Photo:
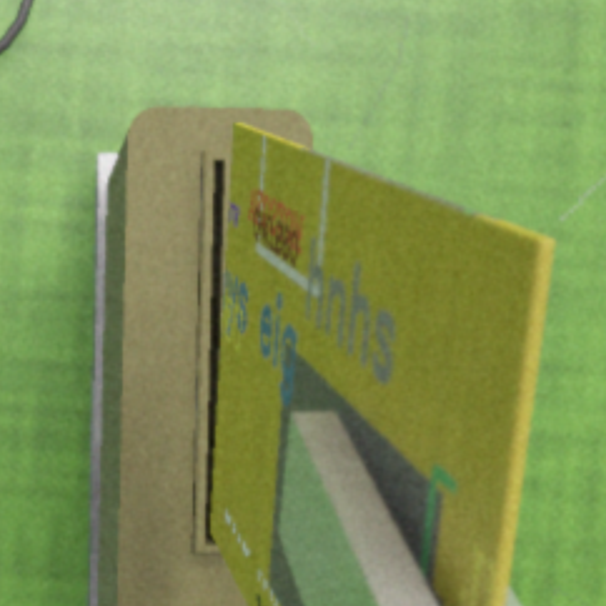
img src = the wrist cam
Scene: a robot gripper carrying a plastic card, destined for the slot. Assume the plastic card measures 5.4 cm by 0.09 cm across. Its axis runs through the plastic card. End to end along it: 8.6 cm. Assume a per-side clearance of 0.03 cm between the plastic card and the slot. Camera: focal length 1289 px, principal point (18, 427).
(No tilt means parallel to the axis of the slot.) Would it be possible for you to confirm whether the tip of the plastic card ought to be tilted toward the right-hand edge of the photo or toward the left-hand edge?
It ought to be tilted toward the right-hand edge.
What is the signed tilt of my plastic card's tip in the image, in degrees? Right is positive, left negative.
-3°
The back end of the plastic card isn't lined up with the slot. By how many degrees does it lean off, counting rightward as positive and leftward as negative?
+3°
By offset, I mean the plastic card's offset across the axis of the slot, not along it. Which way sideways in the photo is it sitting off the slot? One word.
left
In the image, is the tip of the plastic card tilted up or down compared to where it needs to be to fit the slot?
up
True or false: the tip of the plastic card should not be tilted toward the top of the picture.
True
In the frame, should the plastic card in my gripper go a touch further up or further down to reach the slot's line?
down
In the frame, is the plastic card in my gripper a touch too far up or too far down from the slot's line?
up
